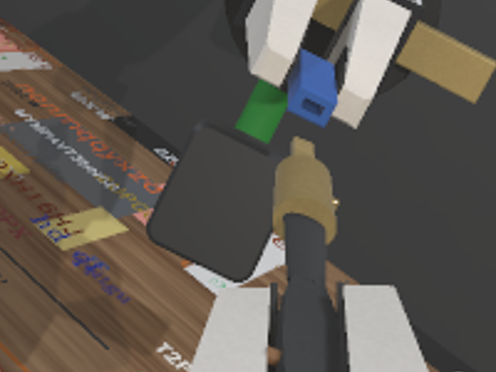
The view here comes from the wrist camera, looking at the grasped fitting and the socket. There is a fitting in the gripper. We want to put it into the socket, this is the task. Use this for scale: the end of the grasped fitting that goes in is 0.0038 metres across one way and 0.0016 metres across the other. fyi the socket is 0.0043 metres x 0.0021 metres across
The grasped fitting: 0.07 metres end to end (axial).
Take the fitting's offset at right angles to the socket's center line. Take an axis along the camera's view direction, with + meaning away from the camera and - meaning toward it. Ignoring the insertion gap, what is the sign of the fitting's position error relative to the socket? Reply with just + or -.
+
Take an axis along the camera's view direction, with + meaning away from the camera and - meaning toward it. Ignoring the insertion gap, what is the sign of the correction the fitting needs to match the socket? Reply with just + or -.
-
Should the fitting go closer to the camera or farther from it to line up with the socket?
Closer
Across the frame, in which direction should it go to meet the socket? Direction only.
right
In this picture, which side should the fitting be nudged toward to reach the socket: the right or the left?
It should be nudged toward the right.
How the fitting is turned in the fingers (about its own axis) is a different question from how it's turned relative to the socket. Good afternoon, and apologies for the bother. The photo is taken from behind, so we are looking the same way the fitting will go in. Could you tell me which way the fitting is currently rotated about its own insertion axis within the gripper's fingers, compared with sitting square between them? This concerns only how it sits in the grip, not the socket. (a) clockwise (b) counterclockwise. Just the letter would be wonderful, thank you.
a
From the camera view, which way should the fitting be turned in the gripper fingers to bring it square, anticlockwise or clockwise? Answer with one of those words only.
anticlockwise
